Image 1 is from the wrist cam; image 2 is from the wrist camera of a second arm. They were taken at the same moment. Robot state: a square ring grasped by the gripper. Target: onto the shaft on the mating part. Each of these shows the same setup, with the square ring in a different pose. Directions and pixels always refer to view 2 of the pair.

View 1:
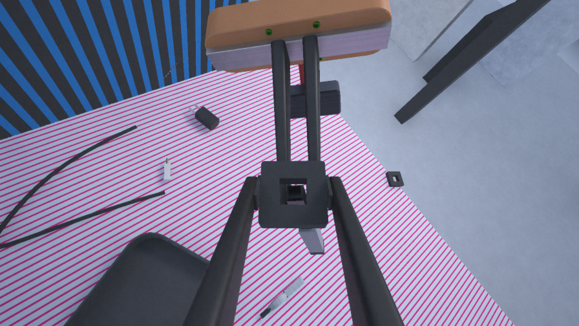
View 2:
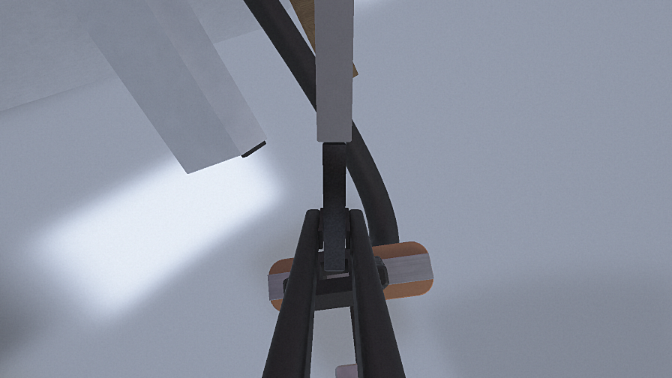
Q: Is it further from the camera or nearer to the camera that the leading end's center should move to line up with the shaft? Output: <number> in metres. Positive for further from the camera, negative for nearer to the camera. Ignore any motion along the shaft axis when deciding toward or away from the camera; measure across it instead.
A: -0.0038

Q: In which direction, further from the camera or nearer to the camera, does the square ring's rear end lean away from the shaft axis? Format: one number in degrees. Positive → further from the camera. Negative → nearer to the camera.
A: 3.1

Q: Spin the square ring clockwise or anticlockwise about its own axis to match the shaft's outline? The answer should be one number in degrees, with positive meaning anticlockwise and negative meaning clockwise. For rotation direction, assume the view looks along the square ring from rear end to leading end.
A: 0.0

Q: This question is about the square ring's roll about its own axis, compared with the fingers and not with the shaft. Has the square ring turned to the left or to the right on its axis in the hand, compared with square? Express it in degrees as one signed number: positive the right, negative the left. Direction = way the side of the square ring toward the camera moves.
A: 0.0

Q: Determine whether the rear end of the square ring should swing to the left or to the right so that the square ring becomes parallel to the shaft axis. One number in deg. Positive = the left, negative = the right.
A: 9.1

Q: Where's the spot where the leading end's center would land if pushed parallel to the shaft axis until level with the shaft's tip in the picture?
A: [333, 262]

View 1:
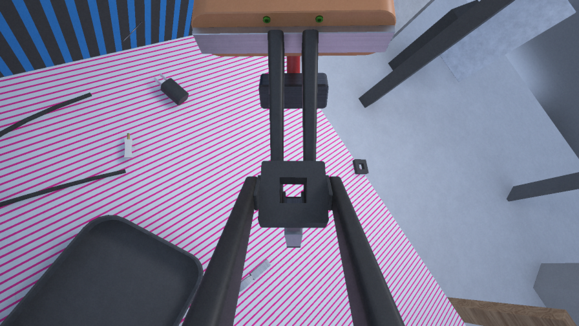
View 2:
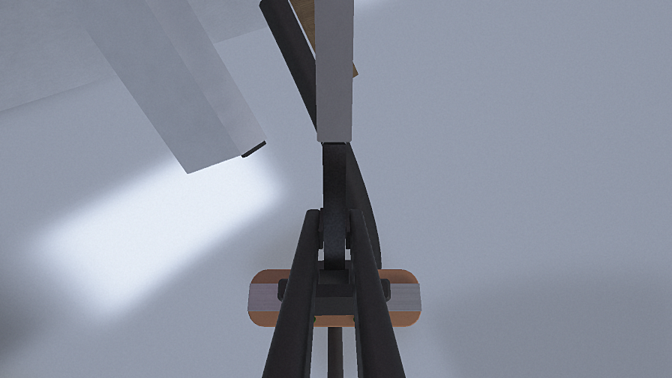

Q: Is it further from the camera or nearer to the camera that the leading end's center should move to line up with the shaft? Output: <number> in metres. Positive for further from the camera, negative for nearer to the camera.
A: 0.0035

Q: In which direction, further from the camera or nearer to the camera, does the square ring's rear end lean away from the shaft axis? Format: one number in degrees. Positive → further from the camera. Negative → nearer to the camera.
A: -6.3

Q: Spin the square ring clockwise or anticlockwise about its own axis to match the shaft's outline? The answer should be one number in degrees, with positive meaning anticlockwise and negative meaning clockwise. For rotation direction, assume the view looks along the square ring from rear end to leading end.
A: 0.0

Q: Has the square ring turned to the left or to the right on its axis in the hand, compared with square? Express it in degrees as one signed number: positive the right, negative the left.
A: -0.1

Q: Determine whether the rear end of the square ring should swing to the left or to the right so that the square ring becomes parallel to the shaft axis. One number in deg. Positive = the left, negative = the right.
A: 1.0

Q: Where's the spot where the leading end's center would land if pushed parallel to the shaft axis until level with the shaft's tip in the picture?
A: [334, 271]

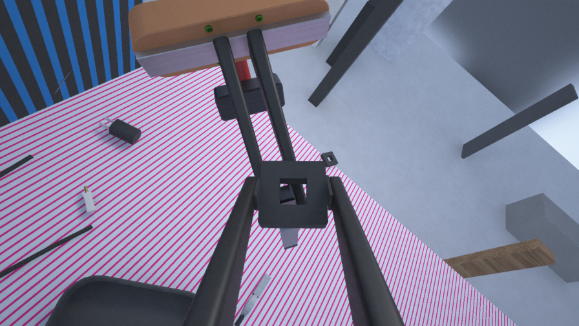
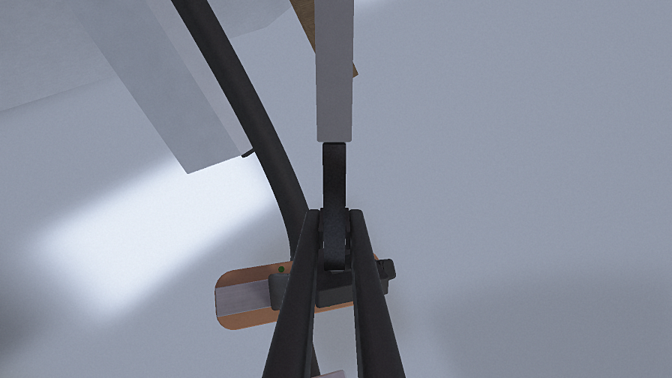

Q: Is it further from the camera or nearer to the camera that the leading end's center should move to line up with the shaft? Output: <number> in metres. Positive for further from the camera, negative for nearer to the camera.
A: -0.0031

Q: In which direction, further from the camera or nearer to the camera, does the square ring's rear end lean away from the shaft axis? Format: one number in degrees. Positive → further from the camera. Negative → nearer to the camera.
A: 0.0

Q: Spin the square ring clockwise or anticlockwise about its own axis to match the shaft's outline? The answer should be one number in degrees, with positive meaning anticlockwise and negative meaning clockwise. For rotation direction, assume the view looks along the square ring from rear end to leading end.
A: 17.3

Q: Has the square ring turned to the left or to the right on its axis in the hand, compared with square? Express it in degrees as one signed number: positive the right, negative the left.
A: 0.4

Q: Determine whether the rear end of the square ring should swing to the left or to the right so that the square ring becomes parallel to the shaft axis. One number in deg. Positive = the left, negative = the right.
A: 0.0

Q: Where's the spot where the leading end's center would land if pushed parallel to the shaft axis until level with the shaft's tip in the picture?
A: [342, 263]

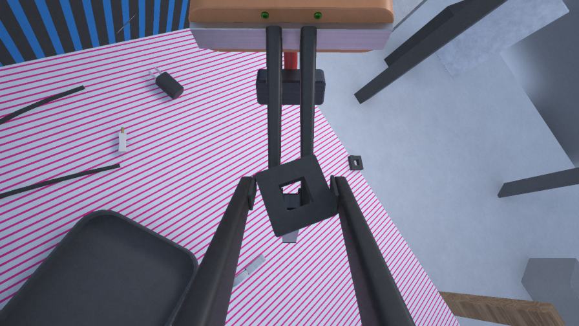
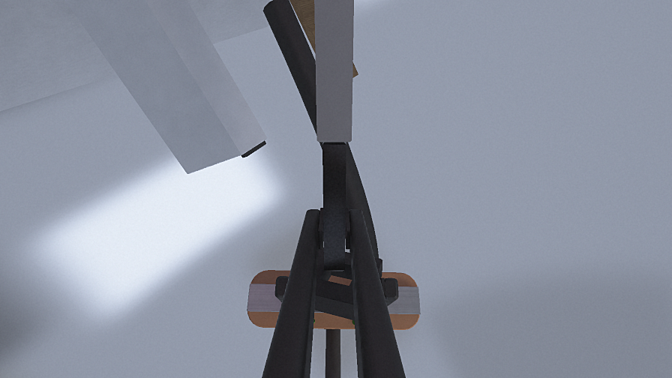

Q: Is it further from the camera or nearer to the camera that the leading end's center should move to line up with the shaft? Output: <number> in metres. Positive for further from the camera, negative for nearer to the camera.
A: 0.0022

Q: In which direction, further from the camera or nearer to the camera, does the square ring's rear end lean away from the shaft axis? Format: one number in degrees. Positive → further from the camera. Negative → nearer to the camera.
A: 4.5

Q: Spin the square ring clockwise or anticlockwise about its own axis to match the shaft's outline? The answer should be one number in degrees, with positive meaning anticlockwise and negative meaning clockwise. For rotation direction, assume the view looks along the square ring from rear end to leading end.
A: -20.5

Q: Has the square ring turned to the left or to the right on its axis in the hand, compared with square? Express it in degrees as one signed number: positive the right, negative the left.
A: -20.3

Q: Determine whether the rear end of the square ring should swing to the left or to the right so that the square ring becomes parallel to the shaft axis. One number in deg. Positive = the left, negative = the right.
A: 1.5

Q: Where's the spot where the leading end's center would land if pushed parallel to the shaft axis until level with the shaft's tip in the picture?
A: [339, 269]

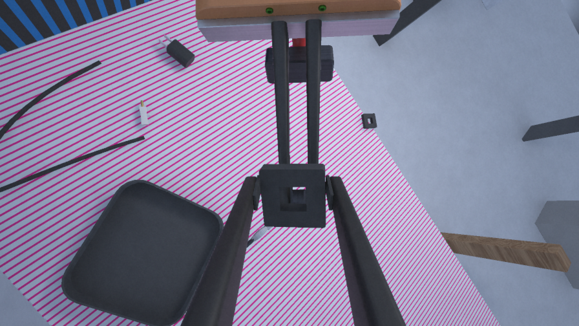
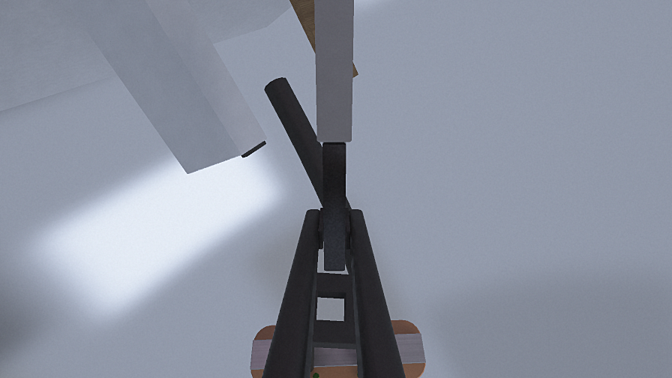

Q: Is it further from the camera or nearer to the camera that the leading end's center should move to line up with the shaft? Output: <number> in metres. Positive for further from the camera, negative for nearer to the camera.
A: 0.0010

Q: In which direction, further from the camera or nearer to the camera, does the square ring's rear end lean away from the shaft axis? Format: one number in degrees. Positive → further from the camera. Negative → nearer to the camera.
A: 30.7

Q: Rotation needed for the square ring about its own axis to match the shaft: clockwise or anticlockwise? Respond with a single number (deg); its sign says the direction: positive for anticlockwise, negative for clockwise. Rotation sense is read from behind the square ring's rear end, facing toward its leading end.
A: 0.0

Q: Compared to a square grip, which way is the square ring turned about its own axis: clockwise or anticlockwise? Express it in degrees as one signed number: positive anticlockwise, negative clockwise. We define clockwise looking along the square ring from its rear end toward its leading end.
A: 3.0

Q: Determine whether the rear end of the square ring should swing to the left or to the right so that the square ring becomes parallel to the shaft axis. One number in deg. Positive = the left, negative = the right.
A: -4.9

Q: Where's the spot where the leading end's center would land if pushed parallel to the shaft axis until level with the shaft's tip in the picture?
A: [331, 268]
